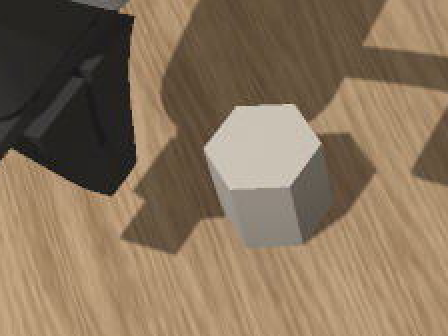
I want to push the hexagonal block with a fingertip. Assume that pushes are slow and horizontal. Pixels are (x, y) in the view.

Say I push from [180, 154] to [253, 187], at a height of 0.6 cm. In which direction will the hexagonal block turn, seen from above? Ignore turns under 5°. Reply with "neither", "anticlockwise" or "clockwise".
neither
